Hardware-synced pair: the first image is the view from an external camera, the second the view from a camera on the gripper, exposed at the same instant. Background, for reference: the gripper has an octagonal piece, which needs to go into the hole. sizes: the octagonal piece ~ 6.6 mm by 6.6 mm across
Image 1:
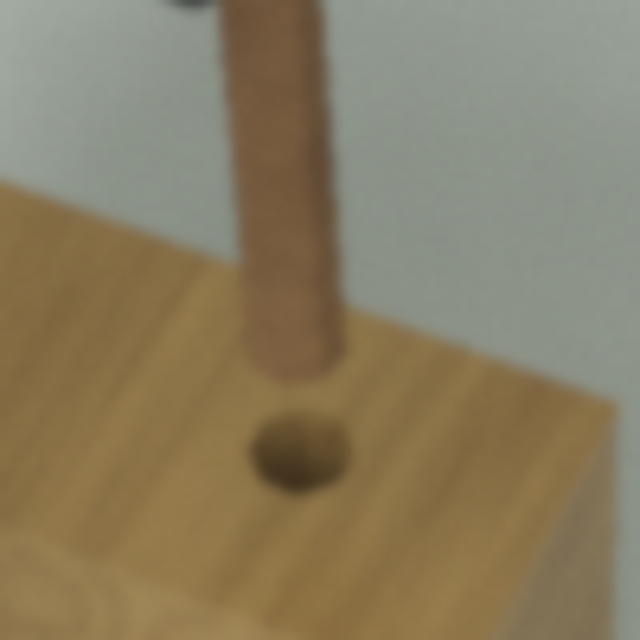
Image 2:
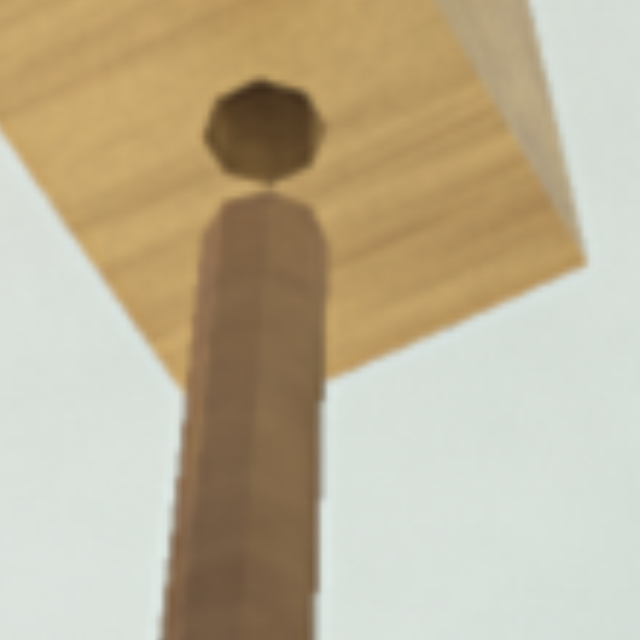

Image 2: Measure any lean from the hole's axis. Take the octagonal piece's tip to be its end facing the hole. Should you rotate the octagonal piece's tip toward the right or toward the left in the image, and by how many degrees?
Toward the left, 3°
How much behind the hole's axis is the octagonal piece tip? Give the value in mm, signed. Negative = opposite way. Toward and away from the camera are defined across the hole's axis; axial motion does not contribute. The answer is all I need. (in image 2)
0
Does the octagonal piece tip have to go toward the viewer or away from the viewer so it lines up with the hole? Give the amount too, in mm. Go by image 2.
0 mm
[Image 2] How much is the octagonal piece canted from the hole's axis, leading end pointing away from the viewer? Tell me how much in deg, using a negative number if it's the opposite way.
-1
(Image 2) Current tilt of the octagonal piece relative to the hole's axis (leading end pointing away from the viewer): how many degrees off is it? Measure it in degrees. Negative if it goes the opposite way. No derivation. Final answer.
-1
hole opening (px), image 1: (301, 451)
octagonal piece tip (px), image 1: (297, 345)
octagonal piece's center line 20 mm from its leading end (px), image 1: (282, 163)
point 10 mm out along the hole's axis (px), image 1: (297, 361)
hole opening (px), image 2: (264, 132)
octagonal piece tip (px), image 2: (265, 239)
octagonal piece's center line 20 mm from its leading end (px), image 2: (250, 467)
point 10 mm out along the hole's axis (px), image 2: (265, 222)
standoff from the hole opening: 12 mm
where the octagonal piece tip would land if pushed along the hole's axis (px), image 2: (263, 133)
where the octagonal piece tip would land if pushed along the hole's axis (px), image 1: (301, 452)
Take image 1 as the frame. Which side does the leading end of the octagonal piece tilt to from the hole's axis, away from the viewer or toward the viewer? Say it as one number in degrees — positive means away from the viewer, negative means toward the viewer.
3
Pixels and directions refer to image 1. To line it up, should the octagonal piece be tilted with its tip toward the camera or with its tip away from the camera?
Tilt it 3° with its tip toward the camera.
